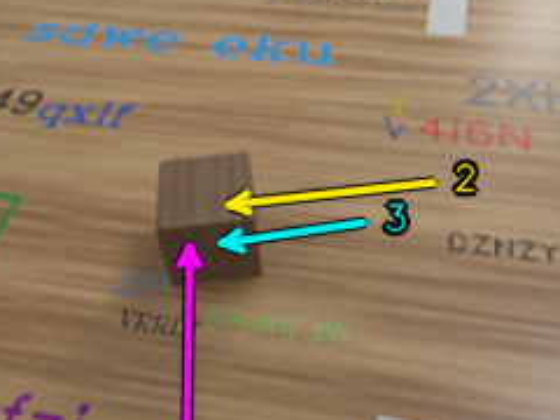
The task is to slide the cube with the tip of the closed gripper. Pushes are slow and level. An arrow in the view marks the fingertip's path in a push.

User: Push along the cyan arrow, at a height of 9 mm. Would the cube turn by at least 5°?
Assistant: Yes.
